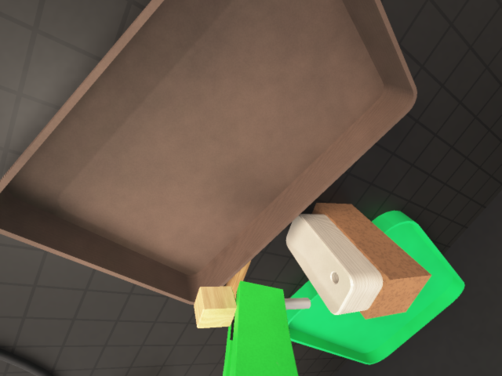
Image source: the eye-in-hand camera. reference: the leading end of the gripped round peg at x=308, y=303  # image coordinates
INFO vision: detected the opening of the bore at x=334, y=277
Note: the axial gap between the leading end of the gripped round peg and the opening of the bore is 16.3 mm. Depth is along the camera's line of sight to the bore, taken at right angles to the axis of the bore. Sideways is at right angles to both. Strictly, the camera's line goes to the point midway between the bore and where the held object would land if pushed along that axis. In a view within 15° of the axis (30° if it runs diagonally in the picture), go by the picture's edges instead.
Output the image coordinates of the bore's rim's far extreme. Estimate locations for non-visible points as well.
x=331, y=278
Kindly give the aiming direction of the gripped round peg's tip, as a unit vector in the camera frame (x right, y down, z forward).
[0.91, 0.13, 0.39]
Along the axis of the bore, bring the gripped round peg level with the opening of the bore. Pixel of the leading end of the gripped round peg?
x=331, y=300
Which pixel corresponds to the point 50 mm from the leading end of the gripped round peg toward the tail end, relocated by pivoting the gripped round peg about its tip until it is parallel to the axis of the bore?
x=226, y=314
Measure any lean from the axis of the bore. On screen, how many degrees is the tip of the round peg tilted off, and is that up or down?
4°, down
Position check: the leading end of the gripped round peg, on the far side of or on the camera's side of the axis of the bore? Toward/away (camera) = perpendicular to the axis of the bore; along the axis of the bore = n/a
Far side
